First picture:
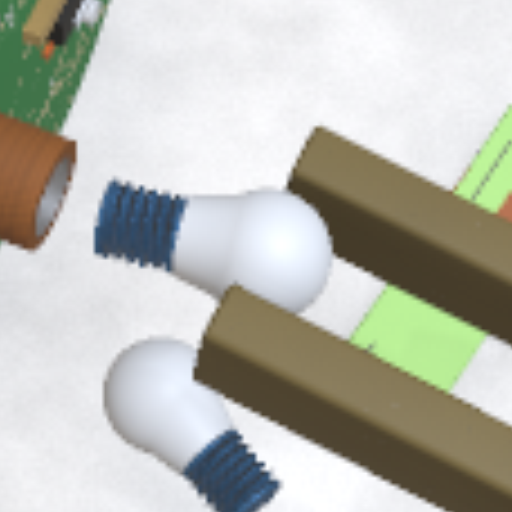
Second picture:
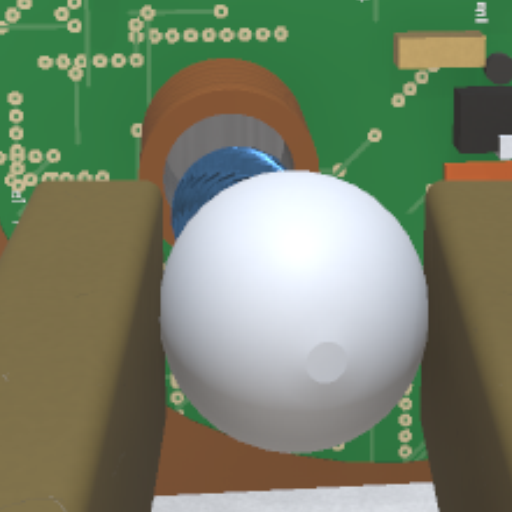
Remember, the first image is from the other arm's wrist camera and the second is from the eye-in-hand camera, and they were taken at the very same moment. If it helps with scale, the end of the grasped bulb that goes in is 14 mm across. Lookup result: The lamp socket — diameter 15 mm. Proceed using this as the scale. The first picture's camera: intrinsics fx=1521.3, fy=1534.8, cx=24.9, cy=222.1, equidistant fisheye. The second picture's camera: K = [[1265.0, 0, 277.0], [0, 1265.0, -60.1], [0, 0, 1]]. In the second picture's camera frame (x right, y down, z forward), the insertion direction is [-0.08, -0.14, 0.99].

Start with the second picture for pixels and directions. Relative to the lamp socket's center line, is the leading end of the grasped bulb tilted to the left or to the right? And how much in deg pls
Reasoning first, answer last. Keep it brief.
Leading end at (234, 207)
30 mm back along its center line: (297, 313)
If it were straight, that would be at (252, 336)
The difference has a component of 47.5 px to the right
At about 12.16 px/mm, that's 47.5 / 12.16 = 3.9 mm
Its tail end leans asin(3.9 / 30) = 7° that way, so its leading end points to the left
=> left, 7°
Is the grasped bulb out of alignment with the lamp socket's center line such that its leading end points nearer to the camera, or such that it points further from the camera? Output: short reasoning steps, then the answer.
Leading end at (234, 207)
30 mm back along its center line: (297, 313)
If it were straight, that would be at (252, 336)
The difference has a component of 13.3 px nearer to the camera
At about 11.44 px/mm, that's 13.3 / 11.44 = 1.2 mm
Its tail end leans asin(1.2 / 30) = 2° that way, so its leading end points further from the camera
=> further
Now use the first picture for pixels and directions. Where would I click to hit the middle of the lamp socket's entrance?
(52, 196)
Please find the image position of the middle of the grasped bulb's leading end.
(104, 216)
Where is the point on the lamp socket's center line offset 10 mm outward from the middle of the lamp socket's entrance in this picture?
(105, 217)
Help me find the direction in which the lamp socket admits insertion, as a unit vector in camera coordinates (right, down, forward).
[-0.91, -0.36, 0.22]
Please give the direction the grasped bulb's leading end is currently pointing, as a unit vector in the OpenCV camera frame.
[-0.95, -0.23, 0.23]
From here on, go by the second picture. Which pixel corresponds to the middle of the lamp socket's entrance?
(229, 177)
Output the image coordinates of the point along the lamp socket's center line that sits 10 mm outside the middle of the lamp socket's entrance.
(234, 208)
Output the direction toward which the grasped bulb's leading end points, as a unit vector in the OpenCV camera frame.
[-0.21, -0.08, 0.97]
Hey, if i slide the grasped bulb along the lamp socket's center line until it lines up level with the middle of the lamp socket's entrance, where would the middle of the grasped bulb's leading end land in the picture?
(229, 177)
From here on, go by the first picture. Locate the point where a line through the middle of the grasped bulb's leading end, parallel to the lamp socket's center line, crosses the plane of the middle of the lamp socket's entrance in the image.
(52, 196)
